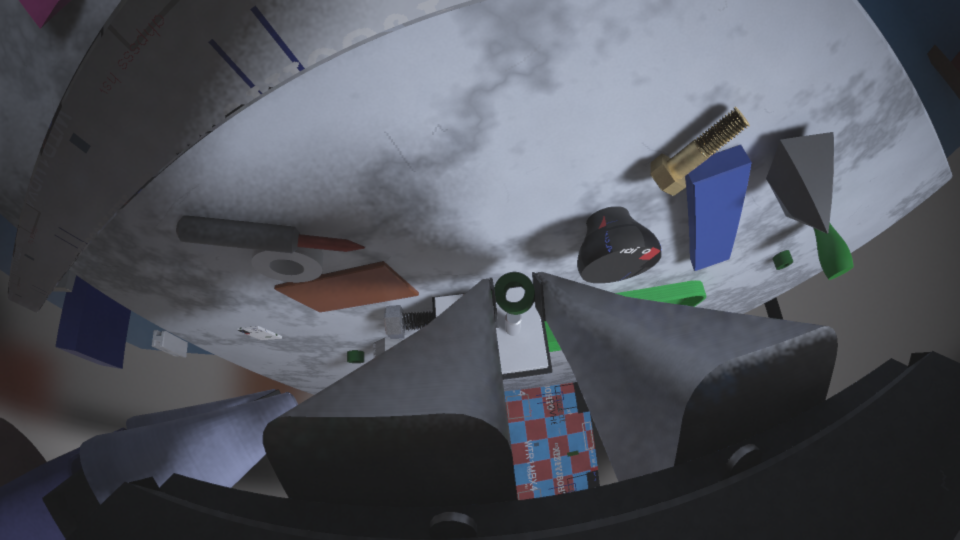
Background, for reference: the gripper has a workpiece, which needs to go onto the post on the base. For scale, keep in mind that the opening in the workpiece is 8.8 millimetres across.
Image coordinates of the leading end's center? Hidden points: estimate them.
(516, 295)
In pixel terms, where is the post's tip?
(513, 316)
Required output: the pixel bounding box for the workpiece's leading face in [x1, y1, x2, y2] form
[496, 276, 535, 314]
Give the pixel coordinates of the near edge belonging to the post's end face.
(513, 323)
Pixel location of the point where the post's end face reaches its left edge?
(506, 316)
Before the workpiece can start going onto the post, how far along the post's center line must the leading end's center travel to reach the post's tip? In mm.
17.2 mm
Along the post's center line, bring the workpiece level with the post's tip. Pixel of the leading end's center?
(515, 307)
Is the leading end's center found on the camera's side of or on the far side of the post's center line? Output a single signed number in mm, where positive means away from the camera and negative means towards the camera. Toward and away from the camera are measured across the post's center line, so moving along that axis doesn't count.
4.8
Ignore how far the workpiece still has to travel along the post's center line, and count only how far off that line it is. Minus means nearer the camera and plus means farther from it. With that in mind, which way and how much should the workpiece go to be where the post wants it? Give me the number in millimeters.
-4.8 mm
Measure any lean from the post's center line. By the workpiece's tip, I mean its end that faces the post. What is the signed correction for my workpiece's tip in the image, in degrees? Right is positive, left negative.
-6°
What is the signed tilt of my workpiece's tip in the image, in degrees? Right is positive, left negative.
6°
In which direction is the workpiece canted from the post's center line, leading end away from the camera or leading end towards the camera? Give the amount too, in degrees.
10° away
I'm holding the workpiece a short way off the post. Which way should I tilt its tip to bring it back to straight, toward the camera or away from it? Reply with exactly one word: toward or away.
toward
